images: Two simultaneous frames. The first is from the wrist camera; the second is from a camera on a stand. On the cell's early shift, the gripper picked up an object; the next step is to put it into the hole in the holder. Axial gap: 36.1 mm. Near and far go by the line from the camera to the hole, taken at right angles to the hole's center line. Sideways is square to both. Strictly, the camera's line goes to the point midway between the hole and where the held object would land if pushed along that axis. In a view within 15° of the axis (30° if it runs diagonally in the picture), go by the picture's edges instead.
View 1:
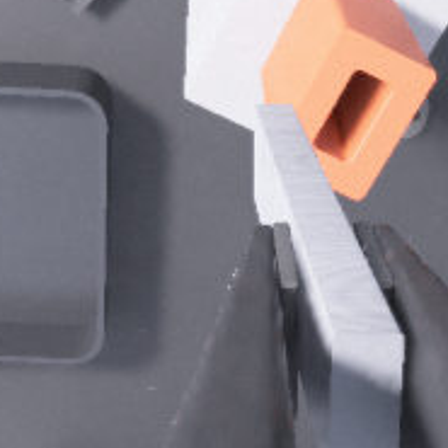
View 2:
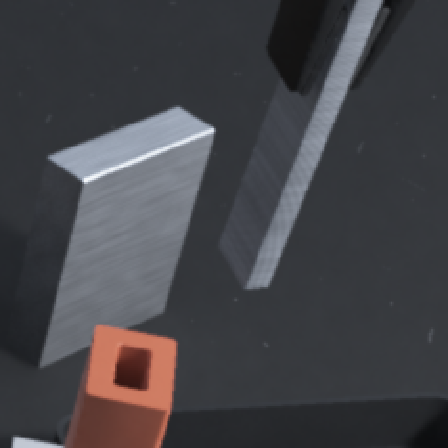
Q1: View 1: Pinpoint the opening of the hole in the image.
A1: (352, 117)
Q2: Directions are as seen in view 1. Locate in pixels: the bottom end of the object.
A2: (273, 151)
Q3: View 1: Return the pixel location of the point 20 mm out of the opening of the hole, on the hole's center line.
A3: (364, 154)
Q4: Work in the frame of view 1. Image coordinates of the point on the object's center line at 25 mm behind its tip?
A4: (287, 192)
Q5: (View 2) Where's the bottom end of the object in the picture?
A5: (243, 265)
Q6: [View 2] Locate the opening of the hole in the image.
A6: (132, 366)
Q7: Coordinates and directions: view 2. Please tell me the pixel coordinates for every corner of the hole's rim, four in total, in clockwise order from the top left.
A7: (117, 342), (151, 349), (147, 391), (112, 384)
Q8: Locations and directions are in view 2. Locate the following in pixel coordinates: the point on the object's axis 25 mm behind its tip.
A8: (272, 189)
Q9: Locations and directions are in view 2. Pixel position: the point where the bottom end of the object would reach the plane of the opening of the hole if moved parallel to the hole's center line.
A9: (207, 378)
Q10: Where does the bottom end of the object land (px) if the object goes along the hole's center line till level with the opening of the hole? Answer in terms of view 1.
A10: (263, 82)
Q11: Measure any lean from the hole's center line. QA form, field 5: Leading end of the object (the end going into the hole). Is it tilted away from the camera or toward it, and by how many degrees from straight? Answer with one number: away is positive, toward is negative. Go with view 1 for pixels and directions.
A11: 7°
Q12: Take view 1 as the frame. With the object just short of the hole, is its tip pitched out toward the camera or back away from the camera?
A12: Back away from the camera
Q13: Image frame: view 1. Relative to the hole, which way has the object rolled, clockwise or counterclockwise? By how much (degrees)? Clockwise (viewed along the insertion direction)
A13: Counterclockwise, 27 degrees
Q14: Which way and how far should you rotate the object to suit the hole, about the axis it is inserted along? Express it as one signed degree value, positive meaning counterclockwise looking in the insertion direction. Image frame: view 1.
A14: -27°
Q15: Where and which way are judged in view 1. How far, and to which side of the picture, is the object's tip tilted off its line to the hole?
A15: 4° to the left
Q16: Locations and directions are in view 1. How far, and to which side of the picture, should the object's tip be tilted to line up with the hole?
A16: 4° to the right
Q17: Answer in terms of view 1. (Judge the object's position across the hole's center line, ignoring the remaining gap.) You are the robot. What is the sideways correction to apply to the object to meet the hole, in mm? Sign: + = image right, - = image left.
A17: +15.9 mm
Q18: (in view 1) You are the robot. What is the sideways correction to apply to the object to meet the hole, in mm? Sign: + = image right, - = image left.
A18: +15.9 mm
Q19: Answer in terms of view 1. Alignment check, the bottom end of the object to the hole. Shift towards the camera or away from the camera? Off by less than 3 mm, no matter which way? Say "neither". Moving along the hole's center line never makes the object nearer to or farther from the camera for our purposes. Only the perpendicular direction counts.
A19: Away
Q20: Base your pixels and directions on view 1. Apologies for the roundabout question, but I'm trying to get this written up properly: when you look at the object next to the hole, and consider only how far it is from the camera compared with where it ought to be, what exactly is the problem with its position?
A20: It's too close to the camera
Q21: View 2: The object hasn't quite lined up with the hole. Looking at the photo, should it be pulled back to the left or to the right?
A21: It should be pulled back to the left.
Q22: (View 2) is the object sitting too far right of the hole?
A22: yes
